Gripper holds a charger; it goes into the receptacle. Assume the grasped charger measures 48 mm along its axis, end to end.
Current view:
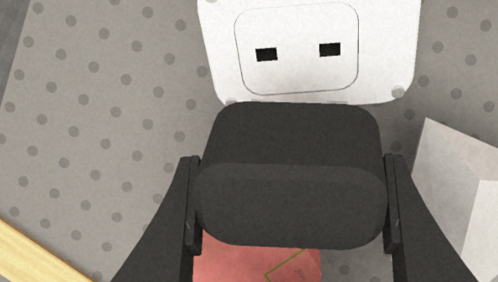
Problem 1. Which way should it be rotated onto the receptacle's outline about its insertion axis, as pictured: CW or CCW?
CCW
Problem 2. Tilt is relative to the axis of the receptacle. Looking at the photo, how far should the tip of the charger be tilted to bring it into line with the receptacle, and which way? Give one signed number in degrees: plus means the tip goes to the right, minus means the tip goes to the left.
-3.9°
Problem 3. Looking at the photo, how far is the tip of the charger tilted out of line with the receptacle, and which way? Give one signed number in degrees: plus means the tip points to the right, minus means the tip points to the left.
3.9°
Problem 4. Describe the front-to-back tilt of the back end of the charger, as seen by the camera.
Leaning toward the camera
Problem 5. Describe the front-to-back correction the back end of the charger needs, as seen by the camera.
Leaning away from the camera
